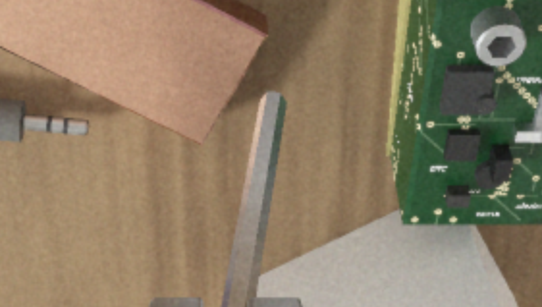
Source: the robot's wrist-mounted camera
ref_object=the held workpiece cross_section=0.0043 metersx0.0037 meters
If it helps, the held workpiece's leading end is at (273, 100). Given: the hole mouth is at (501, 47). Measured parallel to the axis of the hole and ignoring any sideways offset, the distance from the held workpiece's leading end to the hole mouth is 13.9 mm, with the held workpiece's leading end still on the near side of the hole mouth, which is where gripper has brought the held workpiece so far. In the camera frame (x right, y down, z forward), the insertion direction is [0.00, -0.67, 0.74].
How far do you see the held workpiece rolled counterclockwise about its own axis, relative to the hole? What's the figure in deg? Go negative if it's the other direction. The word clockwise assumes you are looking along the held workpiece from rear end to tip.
0
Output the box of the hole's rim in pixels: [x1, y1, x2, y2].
[487, 36, 515, 57]
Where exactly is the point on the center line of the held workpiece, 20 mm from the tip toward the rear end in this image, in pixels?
(259, 183)
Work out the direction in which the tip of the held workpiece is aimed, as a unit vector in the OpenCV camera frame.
[0.14, -0.67, 0.73]
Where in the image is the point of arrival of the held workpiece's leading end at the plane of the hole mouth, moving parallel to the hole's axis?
(271, 50)
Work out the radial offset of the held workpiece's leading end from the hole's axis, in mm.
38.9
